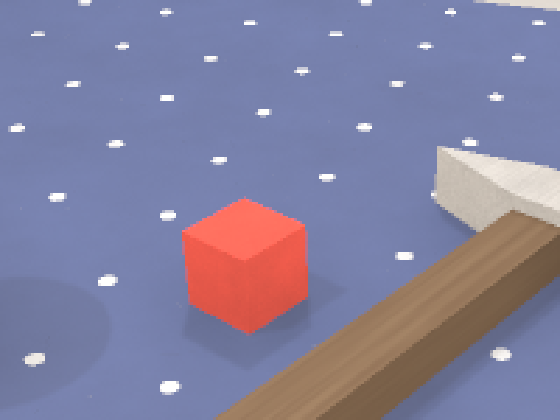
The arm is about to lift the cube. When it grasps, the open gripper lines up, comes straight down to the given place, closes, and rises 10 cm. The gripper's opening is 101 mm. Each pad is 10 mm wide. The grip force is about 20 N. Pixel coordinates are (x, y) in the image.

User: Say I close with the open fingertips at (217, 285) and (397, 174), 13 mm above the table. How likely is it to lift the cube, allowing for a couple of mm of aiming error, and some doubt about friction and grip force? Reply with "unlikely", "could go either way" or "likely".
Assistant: could go either way
